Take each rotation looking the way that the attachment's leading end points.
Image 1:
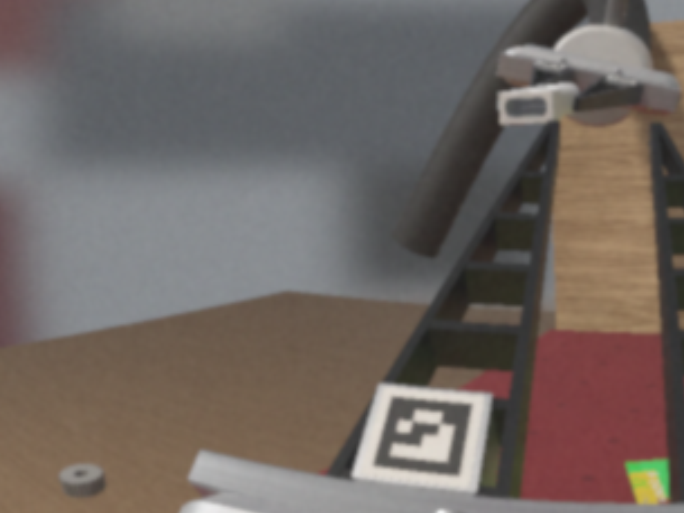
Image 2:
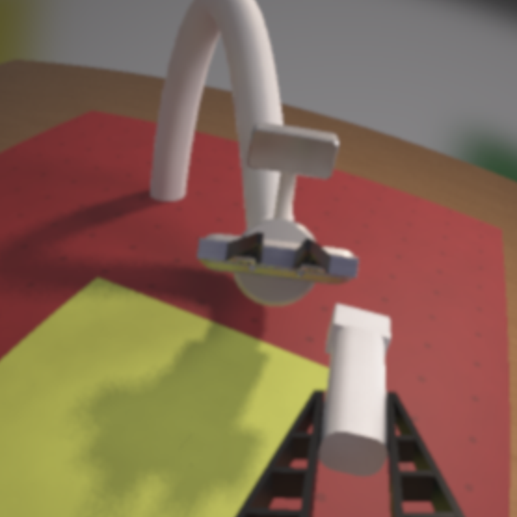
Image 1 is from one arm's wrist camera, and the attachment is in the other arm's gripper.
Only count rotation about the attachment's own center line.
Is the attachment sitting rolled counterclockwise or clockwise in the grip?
Clockwise
